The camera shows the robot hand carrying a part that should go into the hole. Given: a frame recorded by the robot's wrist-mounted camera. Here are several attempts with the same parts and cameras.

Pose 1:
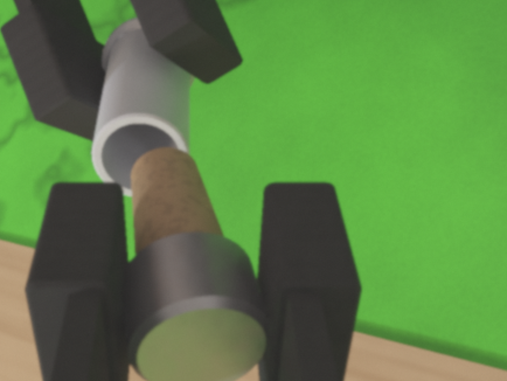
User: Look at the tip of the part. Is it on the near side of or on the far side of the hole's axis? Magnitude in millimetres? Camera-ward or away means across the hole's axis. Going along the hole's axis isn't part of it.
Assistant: 4 mm to the near side

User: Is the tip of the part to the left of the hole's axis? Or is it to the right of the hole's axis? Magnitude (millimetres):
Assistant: 4 mm right

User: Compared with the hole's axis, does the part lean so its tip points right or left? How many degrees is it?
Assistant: 9.1° left
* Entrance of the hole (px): (140, 158)
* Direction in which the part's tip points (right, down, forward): [-0.17, -0.71, 0.68]

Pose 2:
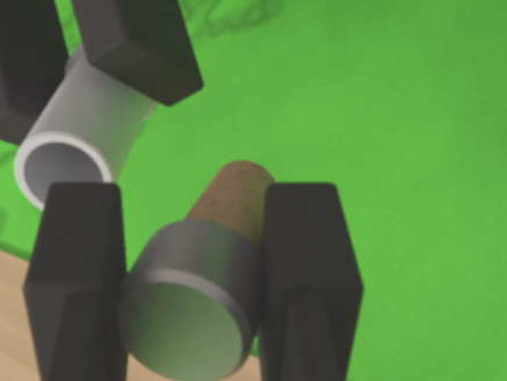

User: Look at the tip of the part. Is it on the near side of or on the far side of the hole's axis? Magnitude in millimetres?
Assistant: 10 mm to the near side

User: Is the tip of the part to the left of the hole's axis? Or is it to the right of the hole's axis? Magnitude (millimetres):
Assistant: 28 mm right

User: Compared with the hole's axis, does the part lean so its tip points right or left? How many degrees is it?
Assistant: 8.6° right
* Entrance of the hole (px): (63, 178)
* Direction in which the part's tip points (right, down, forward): [0.27, -0.59, 0.76]

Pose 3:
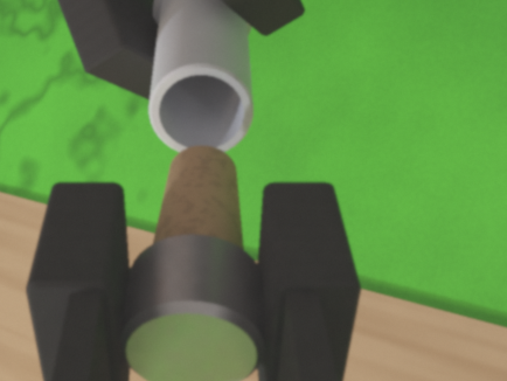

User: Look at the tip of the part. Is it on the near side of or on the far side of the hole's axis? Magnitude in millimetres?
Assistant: 5 mm to the far side

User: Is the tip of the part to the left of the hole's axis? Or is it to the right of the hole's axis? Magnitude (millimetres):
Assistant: 0 mm

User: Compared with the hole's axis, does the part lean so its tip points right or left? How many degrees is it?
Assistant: 1.7° right
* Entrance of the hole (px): (201, 113)
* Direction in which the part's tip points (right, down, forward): [0.03, -0.73, 0.68]

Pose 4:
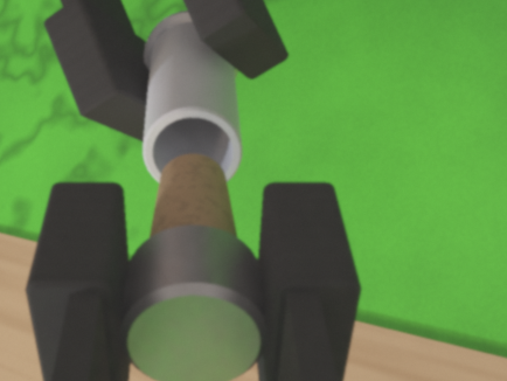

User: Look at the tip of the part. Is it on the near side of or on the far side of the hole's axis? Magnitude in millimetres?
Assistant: 0 mm

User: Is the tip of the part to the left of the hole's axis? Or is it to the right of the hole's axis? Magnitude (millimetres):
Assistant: 0 mm

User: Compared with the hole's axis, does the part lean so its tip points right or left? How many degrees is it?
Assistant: 0.0°
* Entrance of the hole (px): (192, 153)
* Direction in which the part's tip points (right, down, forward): [-0.02, -0.65, 0.76]

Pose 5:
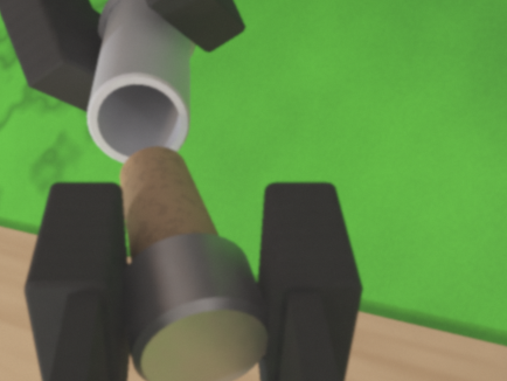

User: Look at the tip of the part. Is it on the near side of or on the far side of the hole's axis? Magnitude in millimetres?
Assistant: 3 mm to the far side

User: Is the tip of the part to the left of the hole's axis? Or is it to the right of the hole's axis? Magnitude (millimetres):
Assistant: 3 mm right

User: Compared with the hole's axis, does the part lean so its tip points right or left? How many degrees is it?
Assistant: 12.8° left
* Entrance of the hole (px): (138, 122)
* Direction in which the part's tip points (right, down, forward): [-0.23, -0.72, 0.66]

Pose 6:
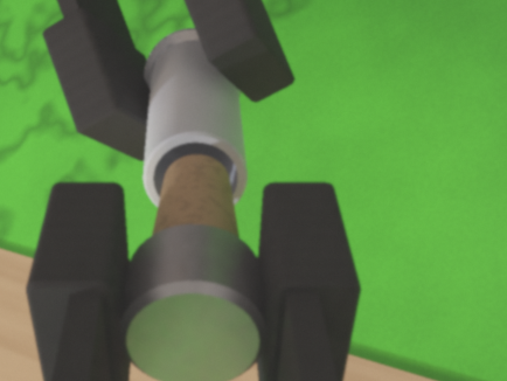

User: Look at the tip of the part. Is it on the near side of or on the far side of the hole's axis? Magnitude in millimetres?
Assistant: 0 mm

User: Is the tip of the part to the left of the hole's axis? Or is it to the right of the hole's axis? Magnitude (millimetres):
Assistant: 0 mm

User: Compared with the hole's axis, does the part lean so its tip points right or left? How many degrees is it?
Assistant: 1.3° right
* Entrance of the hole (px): (195, 179)
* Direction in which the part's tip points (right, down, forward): [0.00, -0.64, 0.77]

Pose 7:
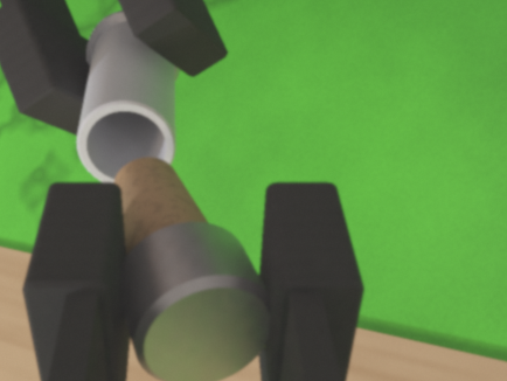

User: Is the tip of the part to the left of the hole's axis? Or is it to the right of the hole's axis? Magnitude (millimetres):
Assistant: 3 mm right

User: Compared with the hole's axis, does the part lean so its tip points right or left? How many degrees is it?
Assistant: 13.6° left
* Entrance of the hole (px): (126, 147)
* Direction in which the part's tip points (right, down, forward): [-0.28, -0.62, 0.74]
